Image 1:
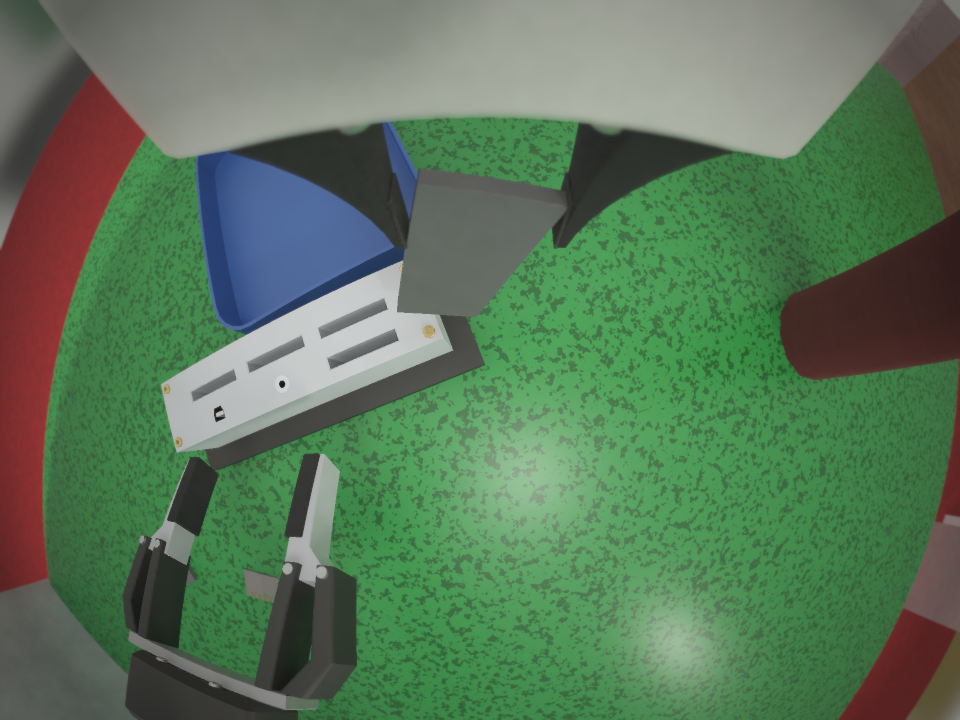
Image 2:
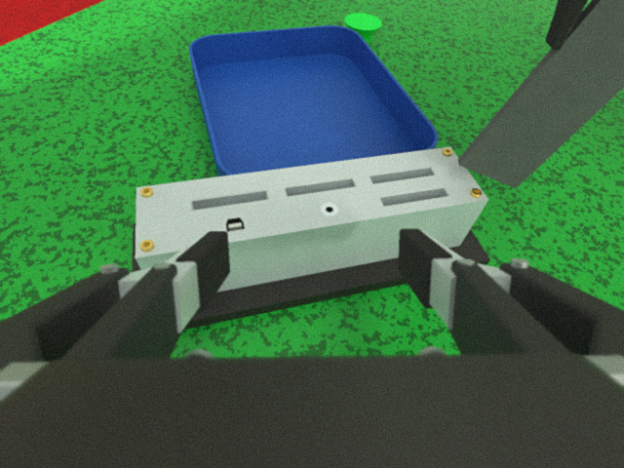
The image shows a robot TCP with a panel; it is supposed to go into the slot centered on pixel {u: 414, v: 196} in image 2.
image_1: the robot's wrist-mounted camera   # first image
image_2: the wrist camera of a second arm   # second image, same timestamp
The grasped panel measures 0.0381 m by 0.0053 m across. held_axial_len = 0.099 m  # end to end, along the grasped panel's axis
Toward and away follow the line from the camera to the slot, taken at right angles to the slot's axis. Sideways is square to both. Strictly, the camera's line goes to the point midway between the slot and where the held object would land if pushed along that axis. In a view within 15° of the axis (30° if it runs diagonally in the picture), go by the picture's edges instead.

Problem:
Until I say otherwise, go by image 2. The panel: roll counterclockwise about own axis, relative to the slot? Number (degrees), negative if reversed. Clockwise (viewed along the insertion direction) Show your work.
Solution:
Across its leading end, its midline runs from [458, 162] to [514, 185]
Matched to the slot, that would run from [462, 171] to [509, 177]
So it's rolled about 22° clockwise
So: -22

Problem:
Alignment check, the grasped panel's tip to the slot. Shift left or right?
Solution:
left

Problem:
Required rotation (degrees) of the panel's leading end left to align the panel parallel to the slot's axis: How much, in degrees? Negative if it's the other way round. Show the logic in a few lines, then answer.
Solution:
Leading end at [486, 174]
50 mm back along its center line: [558, 99]
If it were straight, that would be at [532, 95]
The difference has a component of 26.6 px right
At about 2.29 px/mm, that's 26.6 / 2.29 = 11.6 mm
Its back end leans asin(11.6 / 50) = 13° that way, so its leading end points left
So: -13

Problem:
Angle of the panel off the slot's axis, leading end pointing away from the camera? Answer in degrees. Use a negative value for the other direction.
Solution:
-11

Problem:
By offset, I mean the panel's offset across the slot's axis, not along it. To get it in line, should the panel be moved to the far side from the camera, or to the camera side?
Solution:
To the camera side, 31.8 mm.
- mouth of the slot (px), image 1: [361, 349]
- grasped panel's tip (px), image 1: [437, 309]
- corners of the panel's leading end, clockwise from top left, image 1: [397, 301], [476, 307], [476, 317], [396, 312]
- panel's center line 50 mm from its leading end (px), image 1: [457, 266]
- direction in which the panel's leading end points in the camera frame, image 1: [-0.25, 0.19, 0.95]
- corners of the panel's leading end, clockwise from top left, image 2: [457, 159], [513, 182], [515, 188], [458, 165]
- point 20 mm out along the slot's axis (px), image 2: [425, 169]
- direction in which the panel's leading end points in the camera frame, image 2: [-0.35, 0.60, 0.71]
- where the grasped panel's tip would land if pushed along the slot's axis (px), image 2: [481, 183]
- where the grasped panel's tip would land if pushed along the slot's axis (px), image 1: [439, 313]

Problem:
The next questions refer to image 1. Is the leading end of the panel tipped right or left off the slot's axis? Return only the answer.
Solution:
left

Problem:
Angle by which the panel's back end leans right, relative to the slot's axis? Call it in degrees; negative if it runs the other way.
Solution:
17
